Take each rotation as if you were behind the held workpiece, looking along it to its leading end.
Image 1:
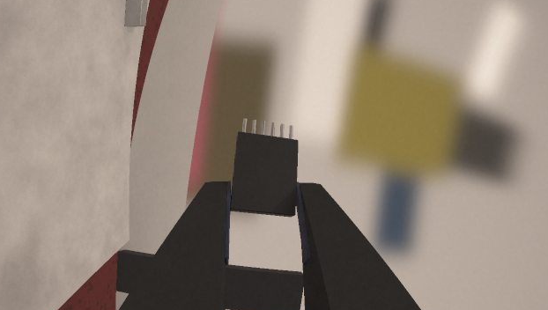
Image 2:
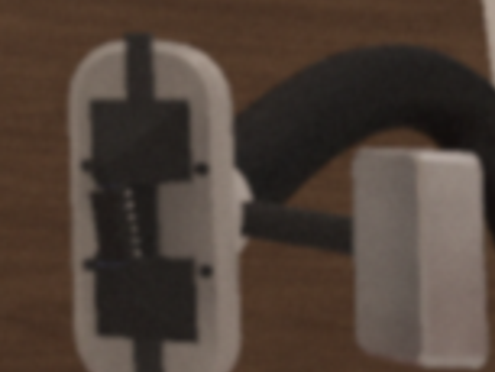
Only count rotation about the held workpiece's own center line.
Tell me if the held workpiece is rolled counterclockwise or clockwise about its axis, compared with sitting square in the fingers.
clockwise

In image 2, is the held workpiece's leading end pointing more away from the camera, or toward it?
toward

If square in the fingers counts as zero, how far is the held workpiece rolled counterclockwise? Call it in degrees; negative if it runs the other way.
-6
